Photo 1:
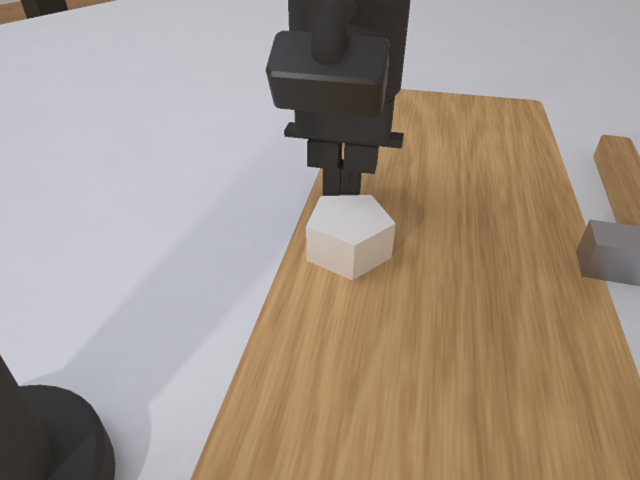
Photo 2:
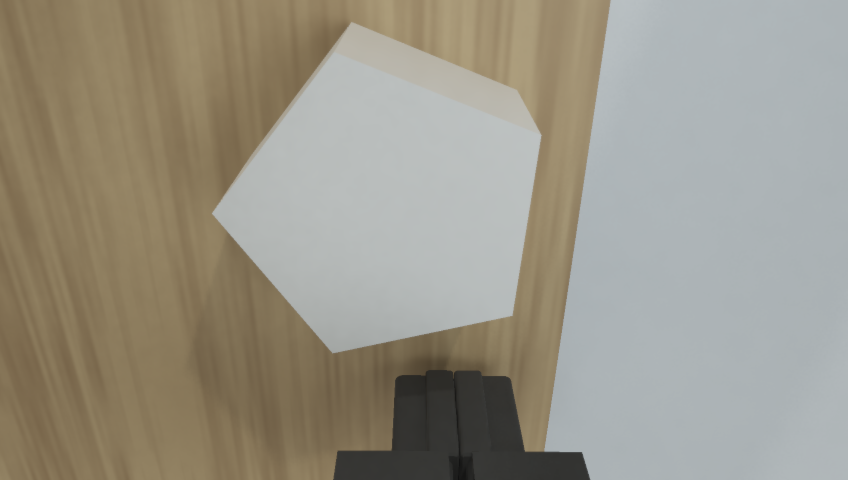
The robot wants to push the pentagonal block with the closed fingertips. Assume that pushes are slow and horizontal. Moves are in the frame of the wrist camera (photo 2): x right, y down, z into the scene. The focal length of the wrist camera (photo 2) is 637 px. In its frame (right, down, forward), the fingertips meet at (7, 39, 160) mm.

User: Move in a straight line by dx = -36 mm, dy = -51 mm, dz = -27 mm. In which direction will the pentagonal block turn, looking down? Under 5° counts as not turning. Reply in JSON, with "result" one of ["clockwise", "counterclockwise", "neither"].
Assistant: {"result": "clockwise"}
